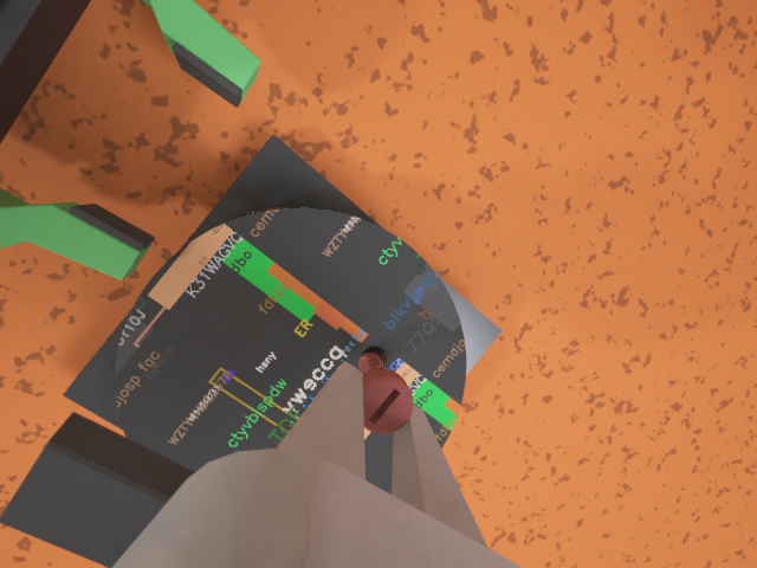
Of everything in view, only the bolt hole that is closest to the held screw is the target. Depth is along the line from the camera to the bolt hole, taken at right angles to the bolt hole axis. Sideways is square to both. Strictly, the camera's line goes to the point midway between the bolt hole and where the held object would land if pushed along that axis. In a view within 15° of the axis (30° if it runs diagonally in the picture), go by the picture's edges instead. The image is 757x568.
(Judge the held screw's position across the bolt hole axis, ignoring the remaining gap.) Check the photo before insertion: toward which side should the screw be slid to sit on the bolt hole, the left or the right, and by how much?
The right, 2.0 mm

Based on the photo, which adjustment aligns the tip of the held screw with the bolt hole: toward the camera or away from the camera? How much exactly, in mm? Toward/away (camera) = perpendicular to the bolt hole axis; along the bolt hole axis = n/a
Away, 3.3 mm

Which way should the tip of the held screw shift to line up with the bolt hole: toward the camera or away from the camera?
Away

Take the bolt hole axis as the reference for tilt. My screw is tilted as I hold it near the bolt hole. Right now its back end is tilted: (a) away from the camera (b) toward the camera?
b

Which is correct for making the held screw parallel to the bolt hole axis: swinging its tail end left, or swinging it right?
Right

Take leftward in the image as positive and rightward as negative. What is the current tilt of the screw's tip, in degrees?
-2.7°
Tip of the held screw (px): [370, 363]
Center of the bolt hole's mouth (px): [374, 359]
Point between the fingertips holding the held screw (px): [378, 390]
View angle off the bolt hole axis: 23.0 deg
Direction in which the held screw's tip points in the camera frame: [-0.12, -0.14, 0.98]
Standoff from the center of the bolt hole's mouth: 9.3 mm
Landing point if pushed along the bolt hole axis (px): [365, 354]
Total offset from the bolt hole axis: 3.8 mm
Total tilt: 5.8 deg
